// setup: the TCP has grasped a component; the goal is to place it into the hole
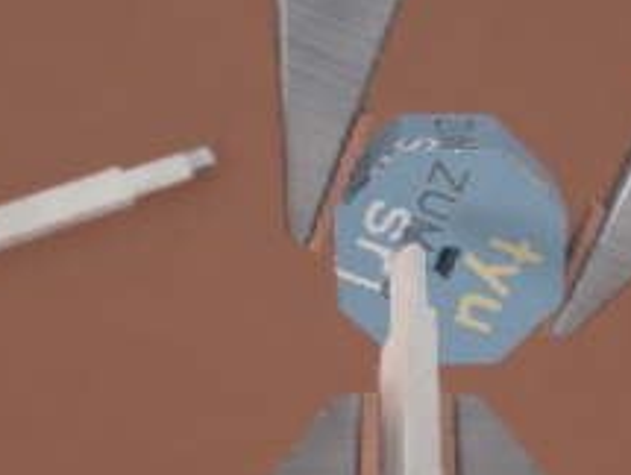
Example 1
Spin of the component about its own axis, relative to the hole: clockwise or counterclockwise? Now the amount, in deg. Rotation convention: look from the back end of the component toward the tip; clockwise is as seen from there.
counterclockwise, 1 deg
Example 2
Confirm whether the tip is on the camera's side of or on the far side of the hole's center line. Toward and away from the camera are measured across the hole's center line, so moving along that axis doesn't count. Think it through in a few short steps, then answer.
Tip at (408, 239), hole at (446, 261)
Gap along the axis ≈ 10.5 mm
Pushed straight in, it lands at (404, 210)
Its miss has a component of 56.4 px towards the camera
Scale that way ≈ 6.87 px/mm
Offset = 56.4 / 6.87 = 8.2 mm
Answer: camera's side
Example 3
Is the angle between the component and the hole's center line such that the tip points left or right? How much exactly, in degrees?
right, 3 deg
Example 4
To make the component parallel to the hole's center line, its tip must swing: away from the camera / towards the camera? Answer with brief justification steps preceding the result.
If it were straight, the component would be seen about 22° from end-on
It's seen about 29° from end-on
Its back end leans 29 - 22 = 7° away from the camera, so its tip points towards the camera
Answer: away
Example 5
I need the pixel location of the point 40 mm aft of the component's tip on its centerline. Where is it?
(408, 421)
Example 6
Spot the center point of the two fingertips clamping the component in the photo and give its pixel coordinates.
(408, 409)
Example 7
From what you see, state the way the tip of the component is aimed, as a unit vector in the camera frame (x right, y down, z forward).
[-0.05, -0.63, 0.77]
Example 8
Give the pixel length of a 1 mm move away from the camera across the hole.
6.7
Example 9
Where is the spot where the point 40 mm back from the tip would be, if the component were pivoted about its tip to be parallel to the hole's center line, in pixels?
(423, 379)
